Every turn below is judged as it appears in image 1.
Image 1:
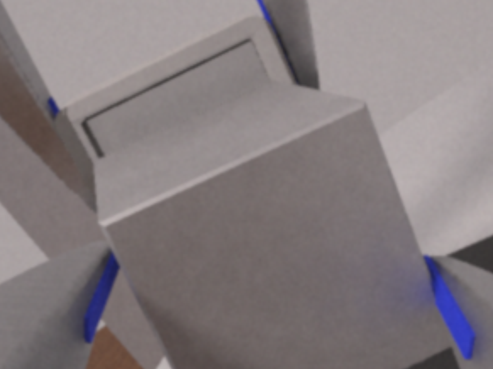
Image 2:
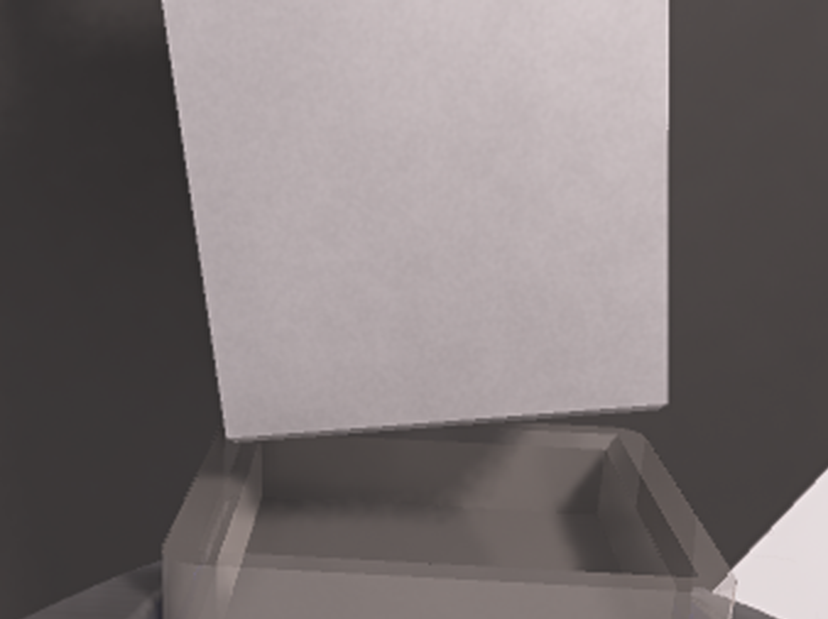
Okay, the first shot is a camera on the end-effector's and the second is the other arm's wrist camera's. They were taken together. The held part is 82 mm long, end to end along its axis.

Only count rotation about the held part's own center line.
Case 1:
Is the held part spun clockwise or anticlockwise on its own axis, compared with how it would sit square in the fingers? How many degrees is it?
anticlockwise, 26°

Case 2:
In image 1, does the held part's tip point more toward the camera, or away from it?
away

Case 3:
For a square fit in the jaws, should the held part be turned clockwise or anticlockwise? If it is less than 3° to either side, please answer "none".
clockwise
